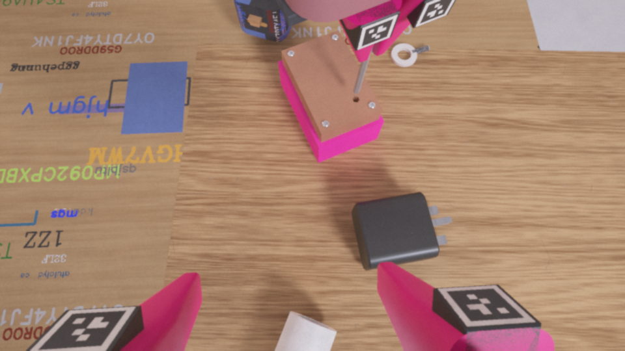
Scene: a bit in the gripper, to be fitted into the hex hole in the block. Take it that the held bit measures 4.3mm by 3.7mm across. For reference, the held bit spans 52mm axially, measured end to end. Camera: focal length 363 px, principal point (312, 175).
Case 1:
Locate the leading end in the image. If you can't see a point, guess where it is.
(356, 91)
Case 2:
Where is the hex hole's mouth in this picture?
(355, 99)
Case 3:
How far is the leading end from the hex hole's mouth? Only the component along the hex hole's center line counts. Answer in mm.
10.7 mm
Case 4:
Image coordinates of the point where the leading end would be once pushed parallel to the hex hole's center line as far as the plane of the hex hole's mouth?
(354, 99)
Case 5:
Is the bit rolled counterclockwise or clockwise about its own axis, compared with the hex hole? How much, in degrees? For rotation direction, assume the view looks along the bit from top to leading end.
Unclear from this view: probably between 5° clockwise and 38° counterclockwise. A closer look or another angle would help.
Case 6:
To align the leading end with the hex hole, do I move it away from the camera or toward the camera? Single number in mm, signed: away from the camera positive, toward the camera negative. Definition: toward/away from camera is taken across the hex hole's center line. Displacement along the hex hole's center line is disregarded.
0.4
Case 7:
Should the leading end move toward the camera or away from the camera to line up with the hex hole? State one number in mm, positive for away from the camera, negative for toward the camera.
0.4
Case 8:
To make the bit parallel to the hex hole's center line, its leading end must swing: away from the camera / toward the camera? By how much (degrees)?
Away, 1°
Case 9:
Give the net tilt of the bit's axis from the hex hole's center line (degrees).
2°
